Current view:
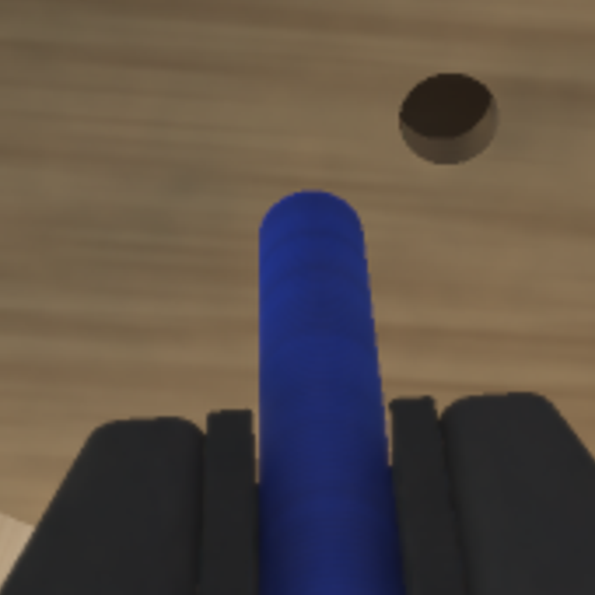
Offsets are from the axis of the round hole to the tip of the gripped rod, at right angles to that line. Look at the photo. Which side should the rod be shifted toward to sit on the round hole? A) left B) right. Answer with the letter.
B

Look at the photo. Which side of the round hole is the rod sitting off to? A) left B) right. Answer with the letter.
A

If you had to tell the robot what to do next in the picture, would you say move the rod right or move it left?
I'd say move it right.
